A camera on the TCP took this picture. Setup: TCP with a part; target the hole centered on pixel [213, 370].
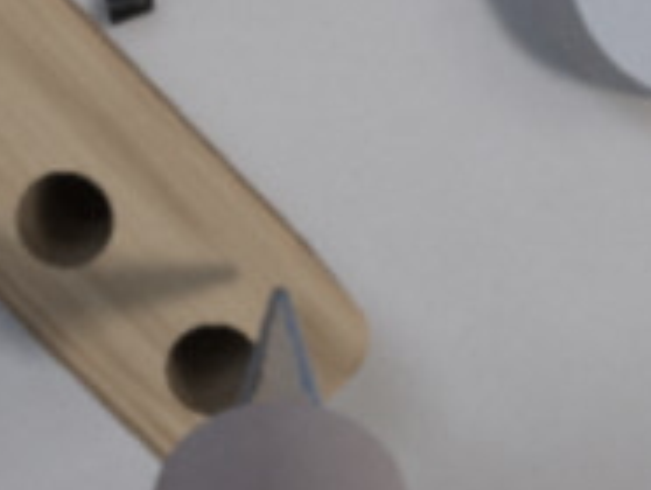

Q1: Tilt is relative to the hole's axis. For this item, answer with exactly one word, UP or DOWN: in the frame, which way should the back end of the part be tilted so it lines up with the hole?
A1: UP
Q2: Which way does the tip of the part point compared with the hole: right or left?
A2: Right
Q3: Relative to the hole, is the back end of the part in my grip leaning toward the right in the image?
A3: No
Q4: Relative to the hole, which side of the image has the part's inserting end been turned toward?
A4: Right
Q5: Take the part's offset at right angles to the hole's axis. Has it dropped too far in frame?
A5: No
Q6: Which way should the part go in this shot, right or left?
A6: It should go left.
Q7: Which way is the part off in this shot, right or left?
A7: It's off to the right.
